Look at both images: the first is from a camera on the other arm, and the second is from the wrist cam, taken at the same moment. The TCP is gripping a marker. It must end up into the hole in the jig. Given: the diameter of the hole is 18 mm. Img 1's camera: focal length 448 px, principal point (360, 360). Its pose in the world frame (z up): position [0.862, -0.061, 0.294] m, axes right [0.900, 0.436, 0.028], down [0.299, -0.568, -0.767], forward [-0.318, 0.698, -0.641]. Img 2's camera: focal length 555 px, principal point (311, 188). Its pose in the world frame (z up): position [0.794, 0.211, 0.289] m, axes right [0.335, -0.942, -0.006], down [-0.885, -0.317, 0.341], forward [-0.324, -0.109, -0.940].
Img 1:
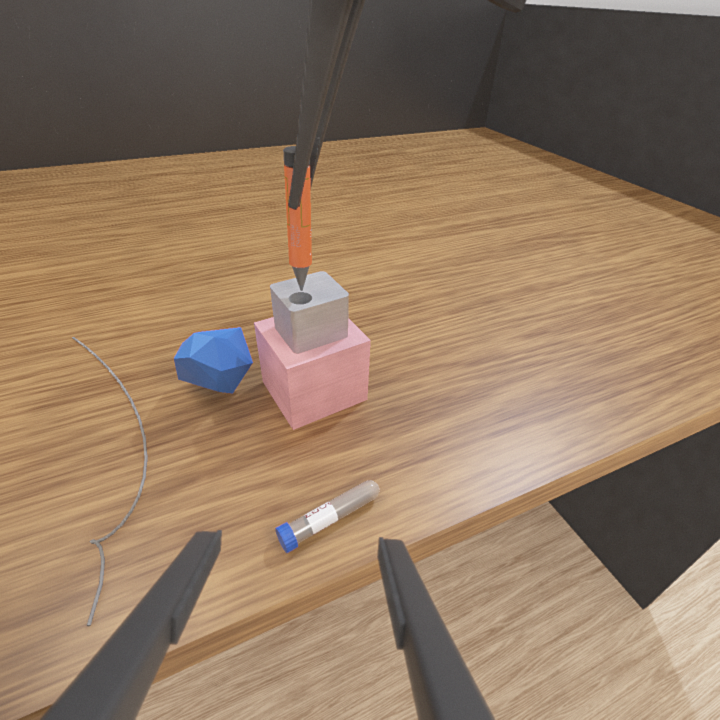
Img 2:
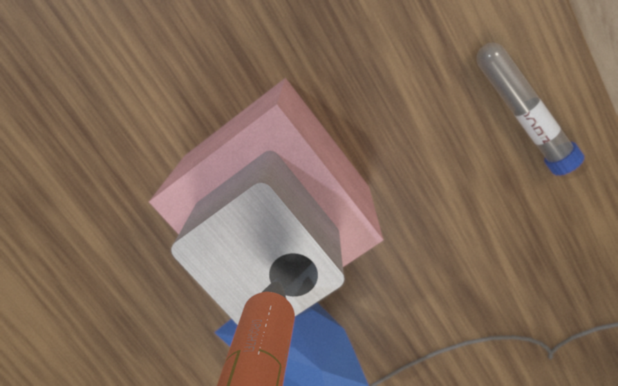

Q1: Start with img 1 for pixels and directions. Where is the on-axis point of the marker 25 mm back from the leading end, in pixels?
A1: (300, 260)
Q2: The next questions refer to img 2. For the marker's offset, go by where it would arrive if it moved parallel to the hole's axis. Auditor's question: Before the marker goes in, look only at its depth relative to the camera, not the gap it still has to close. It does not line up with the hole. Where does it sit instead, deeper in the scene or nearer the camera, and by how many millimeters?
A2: Deeper in the scene, 1 mm
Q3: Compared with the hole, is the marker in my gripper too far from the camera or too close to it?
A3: It's too far from the camera.
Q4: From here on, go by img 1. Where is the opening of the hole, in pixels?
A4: (300, 298)
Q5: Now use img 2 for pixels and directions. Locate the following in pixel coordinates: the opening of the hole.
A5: (293, 275)
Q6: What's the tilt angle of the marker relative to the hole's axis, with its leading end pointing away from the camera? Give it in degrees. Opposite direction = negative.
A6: 0
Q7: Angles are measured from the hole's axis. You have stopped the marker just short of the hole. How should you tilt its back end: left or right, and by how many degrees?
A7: Right, 4°
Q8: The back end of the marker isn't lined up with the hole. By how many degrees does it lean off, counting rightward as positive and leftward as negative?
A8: -4°
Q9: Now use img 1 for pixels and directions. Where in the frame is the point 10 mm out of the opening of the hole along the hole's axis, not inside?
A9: (299, 286)
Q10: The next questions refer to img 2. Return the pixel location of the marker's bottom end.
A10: (277, 280)
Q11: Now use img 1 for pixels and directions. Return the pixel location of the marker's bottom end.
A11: (301, 290)
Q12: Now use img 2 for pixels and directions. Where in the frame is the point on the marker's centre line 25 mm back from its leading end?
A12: (267, 318)
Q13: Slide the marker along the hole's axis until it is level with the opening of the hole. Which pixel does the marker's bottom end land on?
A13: (278, 275)
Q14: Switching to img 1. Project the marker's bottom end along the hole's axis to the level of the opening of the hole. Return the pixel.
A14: (301, 294)
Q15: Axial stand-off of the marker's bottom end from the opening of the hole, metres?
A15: 0.003 m
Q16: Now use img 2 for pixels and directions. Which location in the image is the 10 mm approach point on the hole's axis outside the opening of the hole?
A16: (292, 289)
